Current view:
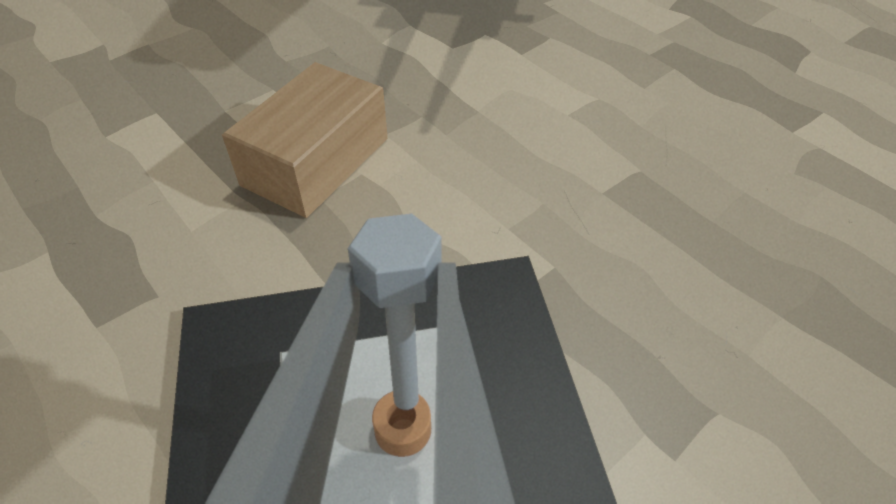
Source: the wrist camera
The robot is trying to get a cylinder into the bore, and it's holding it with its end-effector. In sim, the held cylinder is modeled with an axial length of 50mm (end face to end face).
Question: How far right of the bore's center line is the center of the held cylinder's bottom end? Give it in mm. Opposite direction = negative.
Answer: 1.6

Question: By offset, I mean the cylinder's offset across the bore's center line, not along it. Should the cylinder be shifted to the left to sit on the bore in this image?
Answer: Yes

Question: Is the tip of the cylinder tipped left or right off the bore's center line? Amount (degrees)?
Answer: 1.3° left

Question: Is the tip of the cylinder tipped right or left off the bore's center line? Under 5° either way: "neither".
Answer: neither

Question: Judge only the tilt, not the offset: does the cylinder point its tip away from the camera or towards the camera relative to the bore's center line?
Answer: towards

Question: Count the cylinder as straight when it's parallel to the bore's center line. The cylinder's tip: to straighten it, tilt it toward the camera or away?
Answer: Away, by 6.8°.
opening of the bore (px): [401, 415]
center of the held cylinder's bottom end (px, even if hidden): [406, 400]
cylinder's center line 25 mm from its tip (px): [401, 331]
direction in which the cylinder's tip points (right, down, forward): [0.00, 0.73, 0.68]
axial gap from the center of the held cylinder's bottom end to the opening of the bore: 7.7 mm
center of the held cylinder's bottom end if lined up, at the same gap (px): [399, 400]
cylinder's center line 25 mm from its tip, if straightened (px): [400, 343]
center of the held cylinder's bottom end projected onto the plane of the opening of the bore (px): [407, 415]
